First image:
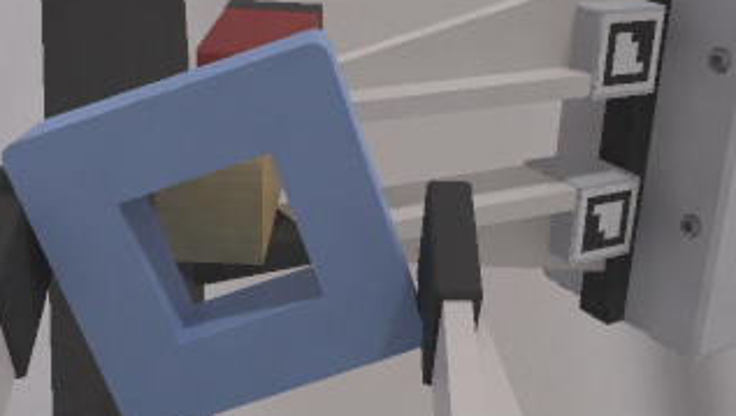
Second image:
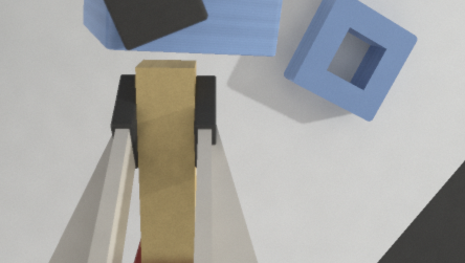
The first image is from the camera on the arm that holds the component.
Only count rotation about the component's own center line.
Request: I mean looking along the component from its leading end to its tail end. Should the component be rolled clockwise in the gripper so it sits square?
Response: no
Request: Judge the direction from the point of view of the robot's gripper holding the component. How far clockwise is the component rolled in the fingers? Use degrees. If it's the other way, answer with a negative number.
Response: -21
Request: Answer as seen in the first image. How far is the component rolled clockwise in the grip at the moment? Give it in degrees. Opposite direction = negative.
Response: -21
